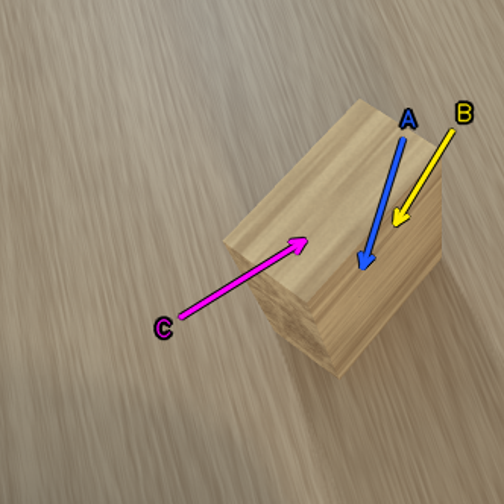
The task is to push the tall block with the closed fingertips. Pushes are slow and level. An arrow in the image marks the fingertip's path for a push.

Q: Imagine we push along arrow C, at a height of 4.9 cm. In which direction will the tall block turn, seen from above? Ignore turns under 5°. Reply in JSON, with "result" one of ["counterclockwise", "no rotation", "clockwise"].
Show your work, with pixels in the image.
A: The push goes from (181, 317) to (304, 240).
In the image, it goes mostly right.
The center of mass is at (348, 250). Projected to the push's height, it's at (340, 218).
The push's line passes through the center of mass.
Pushing right, through the center of mass, slides it with almost no turn.
Answer: {"result": "no rotation"}
